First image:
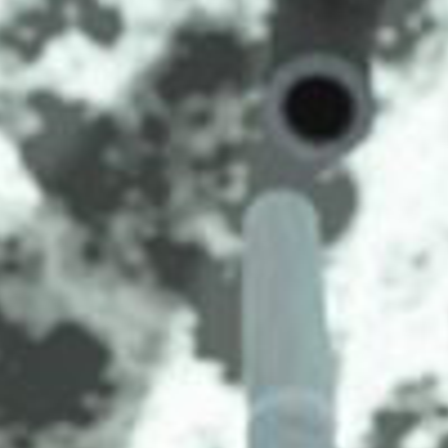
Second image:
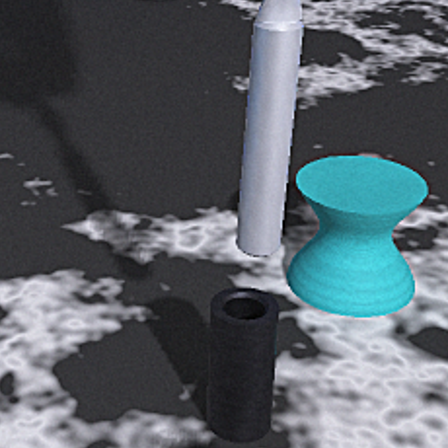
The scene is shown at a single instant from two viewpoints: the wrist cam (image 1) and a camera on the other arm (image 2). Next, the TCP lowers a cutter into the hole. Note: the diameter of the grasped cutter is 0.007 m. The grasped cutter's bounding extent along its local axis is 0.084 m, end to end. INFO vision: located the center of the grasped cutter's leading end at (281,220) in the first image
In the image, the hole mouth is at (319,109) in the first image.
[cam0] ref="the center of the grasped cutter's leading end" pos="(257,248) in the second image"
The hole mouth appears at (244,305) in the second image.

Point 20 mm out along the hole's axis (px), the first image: (319,181)
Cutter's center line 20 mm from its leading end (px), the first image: (286,318)
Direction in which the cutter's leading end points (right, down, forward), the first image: [-0.04, -0.35, 0.94]
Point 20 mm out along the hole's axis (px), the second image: (249,206)
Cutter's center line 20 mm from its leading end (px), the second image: (268,134)
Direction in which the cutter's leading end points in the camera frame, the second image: [0.01, 0.89, 0.45]
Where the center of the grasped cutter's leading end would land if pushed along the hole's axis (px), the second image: (252,328)
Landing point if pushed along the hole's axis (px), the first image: (284,160)
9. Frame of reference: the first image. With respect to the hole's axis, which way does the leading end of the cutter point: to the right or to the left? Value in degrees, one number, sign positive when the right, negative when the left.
-2
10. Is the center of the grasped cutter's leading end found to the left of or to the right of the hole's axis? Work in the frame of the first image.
Left
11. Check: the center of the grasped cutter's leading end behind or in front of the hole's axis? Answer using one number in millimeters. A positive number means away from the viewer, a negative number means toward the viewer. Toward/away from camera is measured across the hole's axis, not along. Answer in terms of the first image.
+5.8
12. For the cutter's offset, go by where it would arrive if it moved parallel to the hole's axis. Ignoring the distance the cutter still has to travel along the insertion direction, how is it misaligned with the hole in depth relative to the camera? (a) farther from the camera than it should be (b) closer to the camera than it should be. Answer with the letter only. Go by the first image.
a
